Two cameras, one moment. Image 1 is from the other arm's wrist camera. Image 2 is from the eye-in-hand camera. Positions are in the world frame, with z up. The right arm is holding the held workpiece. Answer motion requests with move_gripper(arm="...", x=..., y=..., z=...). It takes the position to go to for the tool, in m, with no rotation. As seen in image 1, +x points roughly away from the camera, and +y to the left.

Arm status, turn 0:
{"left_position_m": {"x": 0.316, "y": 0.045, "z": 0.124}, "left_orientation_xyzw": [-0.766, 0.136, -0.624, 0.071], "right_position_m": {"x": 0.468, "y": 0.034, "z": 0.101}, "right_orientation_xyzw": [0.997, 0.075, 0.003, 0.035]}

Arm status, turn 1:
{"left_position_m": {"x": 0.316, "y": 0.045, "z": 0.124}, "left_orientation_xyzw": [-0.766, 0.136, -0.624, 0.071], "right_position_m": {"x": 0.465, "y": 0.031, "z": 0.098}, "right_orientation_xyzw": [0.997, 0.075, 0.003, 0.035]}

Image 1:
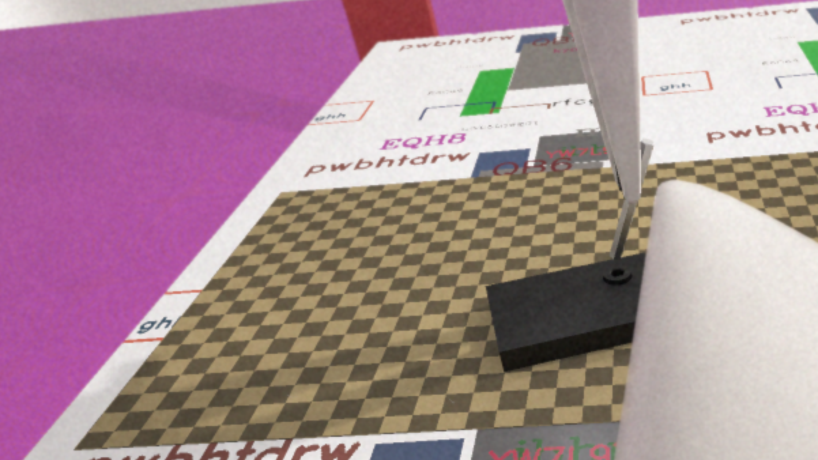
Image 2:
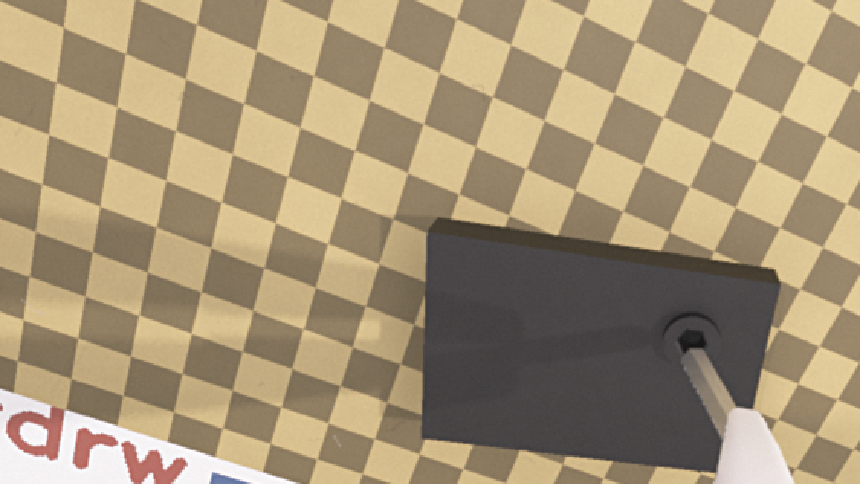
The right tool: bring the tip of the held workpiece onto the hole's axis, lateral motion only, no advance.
move_gripper(arm="right", x=0.465, y=0.031, z=0.098)

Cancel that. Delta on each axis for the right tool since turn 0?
{"x": -0.003, "y": -0.003, "z": -0.003}
